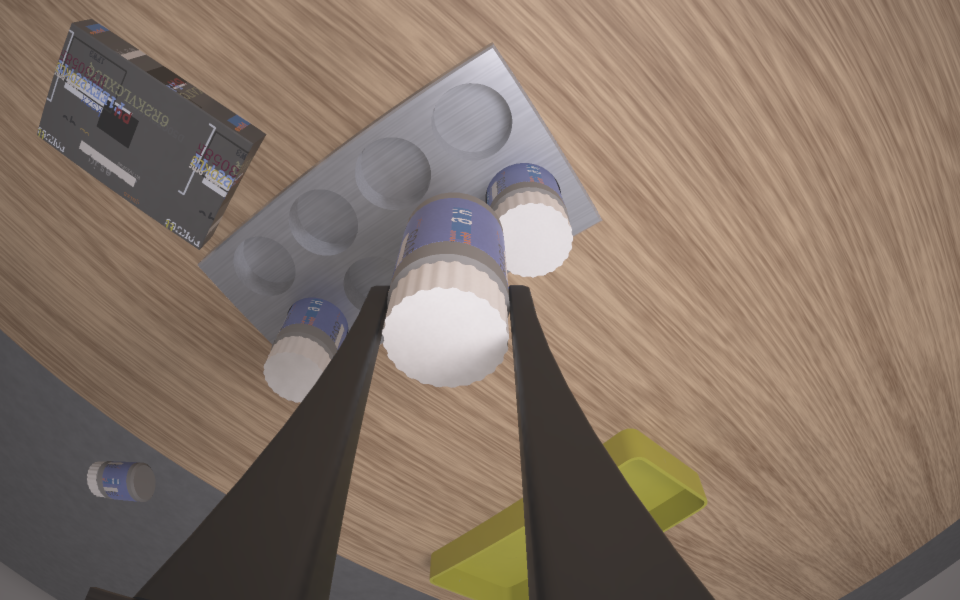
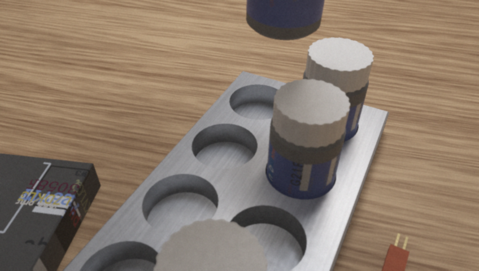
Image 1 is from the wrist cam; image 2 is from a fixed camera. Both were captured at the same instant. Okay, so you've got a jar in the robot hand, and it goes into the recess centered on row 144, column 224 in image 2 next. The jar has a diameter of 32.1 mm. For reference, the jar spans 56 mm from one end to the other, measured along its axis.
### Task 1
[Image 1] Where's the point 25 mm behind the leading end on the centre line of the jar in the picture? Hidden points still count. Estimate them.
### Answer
(451, 274)

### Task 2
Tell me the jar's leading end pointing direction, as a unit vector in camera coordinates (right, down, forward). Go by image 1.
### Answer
[0.00, -0.55, 0.83]

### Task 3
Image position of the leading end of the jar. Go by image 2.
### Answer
(282, 23)

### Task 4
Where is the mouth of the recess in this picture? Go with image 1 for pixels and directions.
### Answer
(392, 174)

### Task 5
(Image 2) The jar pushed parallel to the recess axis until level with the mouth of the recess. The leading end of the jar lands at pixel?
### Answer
(274, 127)

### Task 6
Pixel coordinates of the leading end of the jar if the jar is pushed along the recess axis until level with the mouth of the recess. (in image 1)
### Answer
(460, 176)

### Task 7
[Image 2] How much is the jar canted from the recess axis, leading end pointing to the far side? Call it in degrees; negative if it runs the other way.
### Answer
1

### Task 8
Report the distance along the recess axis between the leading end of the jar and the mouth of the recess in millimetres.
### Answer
59.9 mm

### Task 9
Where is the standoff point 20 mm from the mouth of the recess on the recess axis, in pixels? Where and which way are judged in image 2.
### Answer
(223, 114)

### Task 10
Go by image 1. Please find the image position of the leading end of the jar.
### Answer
(454, 235)

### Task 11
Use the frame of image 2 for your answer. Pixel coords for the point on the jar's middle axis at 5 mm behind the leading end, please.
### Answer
(283, 12)

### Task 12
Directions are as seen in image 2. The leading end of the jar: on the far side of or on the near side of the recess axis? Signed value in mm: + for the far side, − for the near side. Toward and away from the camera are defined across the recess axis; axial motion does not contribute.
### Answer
14.5

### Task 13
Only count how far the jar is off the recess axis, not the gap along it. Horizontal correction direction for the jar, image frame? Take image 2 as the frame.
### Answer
left

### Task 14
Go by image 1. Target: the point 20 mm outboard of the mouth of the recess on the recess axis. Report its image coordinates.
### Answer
(385, 190)

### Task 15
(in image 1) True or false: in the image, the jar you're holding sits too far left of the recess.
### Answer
False

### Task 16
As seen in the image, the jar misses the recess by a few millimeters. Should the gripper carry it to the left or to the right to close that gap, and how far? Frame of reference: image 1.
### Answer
To the left, 28.5 mm
